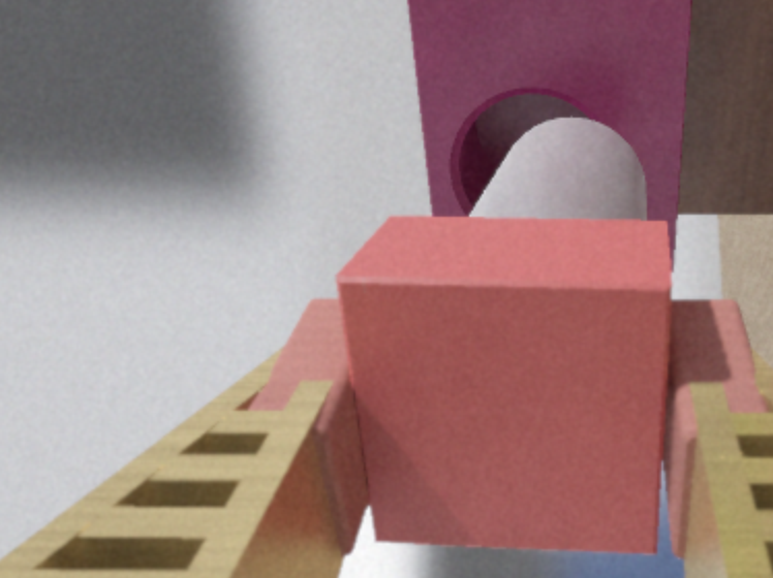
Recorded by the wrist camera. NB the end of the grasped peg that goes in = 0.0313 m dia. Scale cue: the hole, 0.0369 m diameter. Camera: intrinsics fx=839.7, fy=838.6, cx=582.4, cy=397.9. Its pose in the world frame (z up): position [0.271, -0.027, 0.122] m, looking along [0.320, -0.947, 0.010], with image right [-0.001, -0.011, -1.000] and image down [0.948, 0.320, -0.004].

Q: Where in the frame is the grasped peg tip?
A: (572, 193)
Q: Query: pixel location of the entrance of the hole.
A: (534, 174)
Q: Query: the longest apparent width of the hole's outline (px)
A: 154 px
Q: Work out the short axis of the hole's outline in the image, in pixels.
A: 146 px
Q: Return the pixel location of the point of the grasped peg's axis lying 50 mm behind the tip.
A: (549, 276)
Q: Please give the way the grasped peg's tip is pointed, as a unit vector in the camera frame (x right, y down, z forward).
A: [0.06, -0.48, 0.88]
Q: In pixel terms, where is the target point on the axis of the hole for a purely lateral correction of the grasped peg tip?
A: (527, 219)
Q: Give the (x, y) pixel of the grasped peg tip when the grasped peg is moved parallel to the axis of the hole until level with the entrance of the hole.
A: (574, 150)
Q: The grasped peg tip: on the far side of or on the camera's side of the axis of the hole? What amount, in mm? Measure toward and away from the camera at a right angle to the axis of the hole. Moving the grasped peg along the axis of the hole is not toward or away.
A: Camera's side, 7 mm
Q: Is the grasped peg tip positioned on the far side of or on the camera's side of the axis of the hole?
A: Camera's side
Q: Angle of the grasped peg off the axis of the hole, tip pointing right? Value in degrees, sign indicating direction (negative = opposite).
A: 3.7
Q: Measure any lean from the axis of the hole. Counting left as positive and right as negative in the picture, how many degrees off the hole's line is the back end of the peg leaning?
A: 3.7°
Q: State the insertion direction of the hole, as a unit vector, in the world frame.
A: [-0.29, -0.96, 0.00]
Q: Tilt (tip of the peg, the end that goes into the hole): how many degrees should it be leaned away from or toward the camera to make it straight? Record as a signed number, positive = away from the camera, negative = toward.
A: -6.7°
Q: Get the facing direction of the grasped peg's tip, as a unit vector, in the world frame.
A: [-0.17, -0.98, -0.05]
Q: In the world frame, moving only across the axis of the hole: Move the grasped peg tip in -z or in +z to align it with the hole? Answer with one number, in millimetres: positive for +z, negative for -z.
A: 10
